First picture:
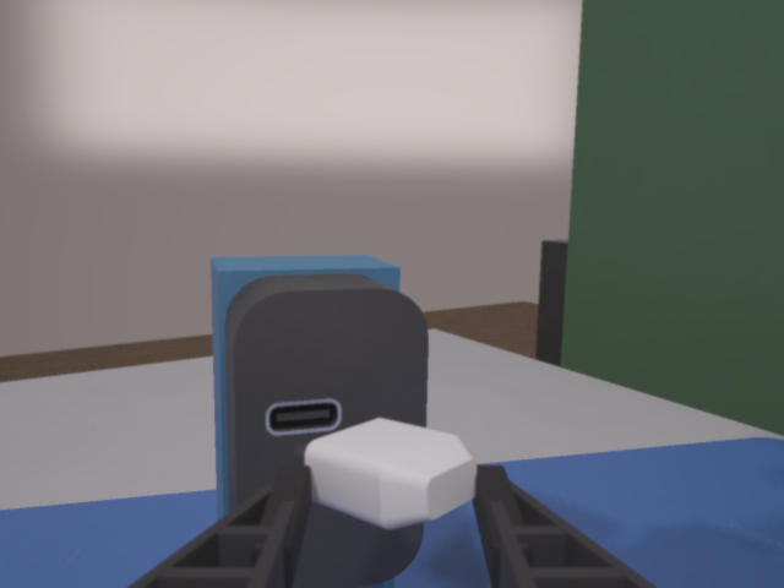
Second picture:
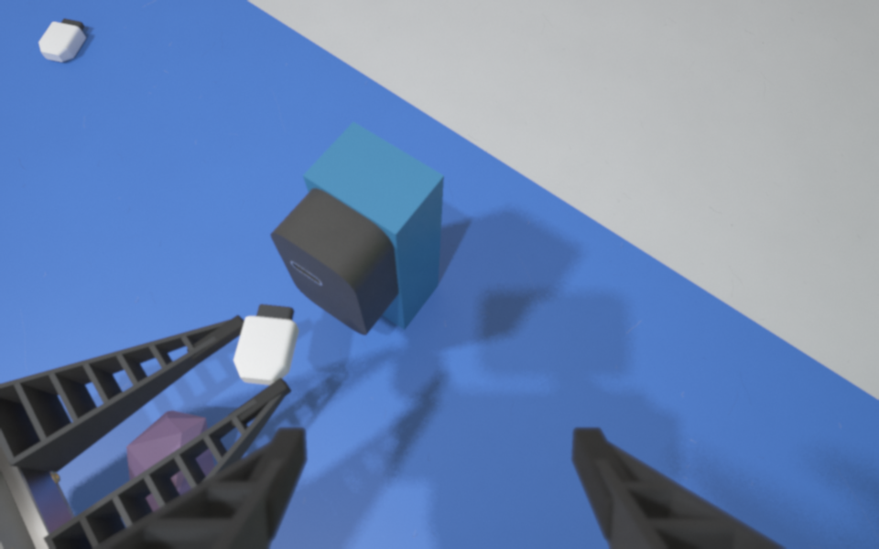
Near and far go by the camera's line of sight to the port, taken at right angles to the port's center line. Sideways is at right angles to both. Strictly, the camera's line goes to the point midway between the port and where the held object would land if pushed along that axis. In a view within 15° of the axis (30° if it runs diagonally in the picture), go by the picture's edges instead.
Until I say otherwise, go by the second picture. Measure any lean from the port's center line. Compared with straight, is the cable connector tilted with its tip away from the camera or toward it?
It's tilted with its tip away from the camera.
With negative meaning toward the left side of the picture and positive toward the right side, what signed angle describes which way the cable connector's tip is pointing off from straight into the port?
-23.9°
